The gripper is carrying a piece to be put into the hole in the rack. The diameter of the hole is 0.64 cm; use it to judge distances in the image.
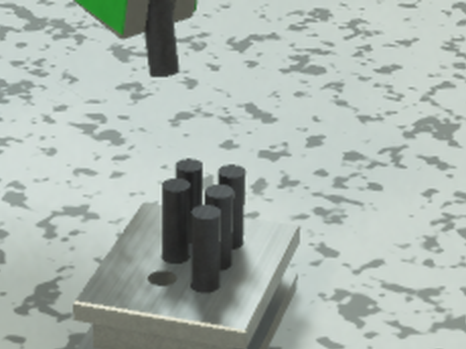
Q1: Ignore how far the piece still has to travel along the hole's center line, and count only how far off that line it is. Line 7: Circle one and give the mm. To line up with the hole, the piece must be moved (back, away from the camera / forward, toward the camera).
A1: Forward, toward the camera, 4.9 mm
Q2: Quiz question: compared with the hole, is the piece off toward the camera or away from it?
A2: Away from it
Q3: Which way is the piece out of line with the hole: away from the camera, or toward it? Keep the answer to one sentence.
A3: It is out of line away from the camera.
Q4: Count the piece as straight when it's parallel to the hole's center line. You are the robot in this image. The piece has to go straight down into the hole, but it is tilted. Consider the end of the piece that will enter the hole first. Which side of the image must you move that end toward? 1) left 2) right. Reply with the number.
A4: 1
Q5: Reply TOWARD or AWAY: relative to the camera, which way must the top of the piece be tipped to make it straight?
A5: TOWARD
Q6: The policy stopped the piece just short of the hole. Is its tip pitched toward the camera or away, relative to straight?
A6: Its tip is pitched toward the camera.
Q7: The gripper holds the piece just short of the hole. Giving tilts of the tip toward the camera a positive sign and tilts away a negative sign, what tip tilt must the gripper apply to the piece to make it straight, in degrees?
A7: -9.7°
